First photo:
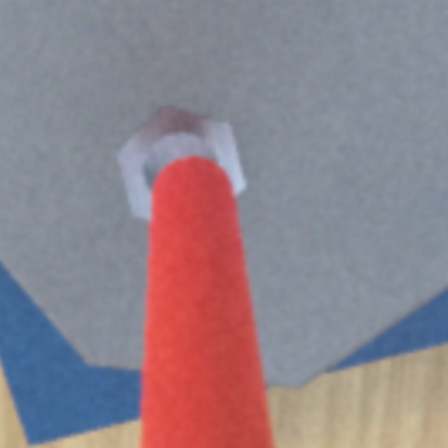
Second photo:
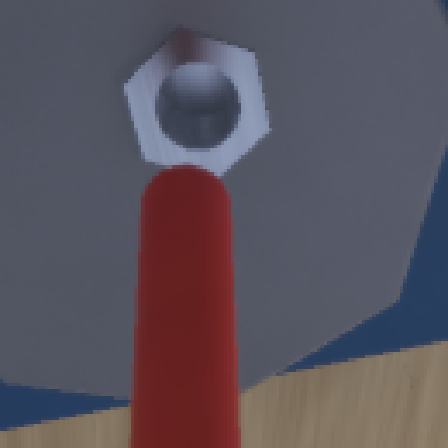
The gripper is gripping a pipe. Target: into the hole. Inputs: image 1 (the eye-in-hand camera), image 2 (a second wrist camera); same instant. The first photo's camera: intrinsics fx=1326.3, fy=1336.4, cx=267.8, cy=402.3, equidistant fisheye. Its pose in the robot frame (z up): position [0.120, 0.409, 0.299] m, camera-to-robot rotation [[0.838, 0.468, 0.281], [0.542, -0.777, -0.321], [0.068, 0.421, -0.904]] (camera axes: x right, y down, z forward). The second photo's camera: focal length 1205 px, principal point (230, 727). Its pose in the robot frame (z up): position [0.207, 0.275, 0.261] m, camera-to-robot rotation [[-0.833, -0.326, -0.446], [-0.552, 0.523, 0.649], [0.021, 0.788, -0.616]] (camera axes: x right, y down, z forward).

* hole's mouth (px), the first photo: (181, 169)
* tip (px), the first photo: (193, 196)
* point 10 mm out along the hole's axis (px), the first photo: (181, 184)
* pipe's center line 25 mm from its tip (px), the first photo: (195, 242)
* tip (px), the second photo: (186, 208)
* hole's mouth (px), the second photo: (197, 108)
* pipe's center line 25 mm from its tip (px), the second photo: (185, 300)
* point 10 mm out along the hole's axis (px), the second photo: (198, 137)
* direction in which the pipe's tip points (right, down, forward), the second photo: [-0.02, -0.79, 0.62]
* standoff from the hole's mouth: 27.4 mm
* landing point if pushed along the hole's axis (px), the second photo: (186, 124)
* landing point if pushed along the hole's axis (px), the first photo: (191, 156)

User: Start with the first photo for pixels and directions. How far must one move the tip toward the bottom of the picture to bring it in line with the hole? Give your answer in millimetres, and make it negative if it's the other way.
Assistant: 2.6

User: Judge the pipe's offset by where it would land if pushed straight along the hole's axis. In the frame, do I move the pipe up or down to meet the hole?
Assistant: down

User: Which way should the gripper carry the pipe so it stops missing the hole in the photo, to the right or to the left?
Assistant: It should carry it to the left.

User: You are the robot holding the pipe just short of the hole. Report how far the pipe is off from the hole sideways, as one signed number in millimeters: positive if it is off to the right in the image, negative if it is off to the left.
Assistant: +2.0 mm
